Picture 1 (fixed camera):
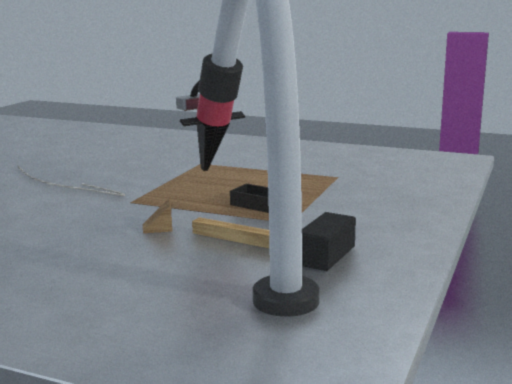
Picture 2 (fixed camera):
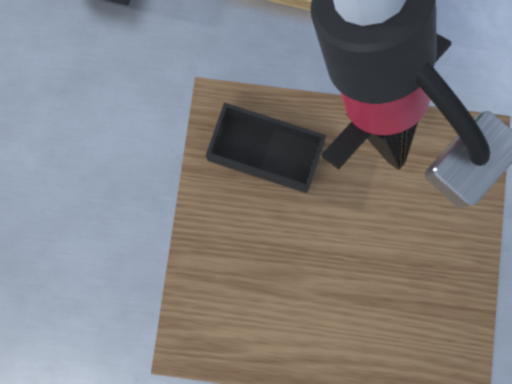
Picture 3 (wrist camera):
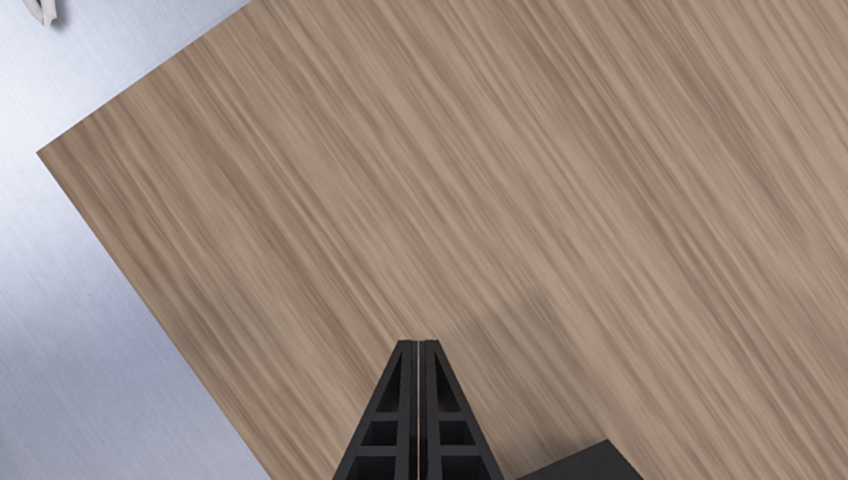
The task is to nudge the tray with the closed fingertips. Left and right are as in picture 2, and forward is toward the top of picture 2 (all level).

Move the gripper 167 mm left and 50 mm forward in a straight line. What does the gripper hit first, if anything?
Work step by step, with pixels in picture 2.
Path of the gripper's tip: [396, 163] to [217, 110]
Height above the table: 58 mm to 58 mm
Nothing is in the way.
Answer: Nothing
